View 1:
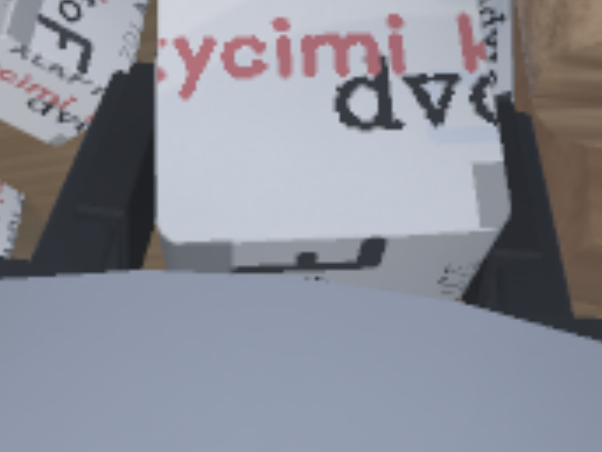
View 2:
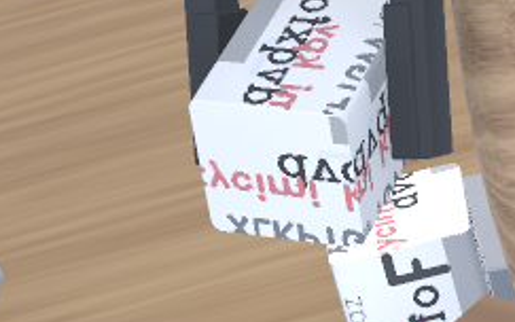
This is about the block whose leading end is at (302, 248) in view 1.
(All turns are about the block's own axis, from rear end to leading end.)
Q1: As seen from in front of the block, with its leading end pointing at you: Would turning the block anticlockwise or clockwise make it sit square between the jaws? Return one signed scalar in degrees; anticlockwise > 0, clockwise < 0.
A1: +9
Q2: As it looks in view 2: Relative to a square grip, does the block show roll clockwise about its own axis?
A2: yes
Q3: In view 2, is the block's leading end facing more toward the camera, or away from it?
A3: toward
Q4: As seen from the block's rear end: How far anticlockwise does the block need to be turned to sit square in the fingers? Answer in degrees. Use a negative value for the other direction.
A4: -9
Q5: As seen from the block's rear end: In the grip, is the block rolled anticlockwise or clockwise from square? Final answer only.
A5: anticlockwise
